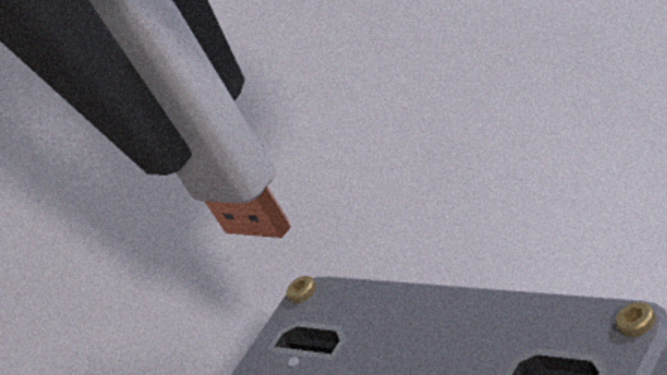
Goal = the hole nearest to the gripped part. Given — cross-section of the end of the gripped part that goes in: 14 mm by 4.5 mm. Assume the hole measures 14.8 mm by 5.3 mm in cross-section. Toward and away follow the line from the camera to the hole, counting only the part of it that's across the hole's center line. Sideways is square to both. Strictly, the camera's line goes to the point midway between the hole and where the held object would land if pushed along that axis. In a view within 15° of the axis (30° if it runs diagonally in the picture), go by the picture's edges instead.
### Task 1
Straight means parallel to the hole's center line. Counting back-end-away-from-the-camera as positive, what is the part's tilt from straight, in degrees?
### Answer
2.1 degrees

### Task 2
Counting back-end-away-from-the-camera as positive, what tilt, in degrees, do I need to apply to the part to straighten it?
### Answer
-2.1 degrees

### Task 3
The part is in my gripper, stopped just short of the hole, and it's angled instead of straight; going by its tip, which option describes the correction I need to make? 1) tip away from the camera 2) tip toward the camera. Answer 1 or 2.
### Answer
1

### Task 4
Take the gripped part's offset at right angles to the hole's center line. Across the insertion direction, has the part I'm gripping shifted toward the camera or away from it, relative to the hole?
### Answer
It has shifted toward the camera.

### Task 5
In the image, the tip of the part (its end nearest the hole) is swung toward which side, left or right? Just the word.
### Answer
left

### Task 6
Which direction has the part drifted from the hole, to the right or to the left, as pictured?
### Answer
It has drifted to the right.
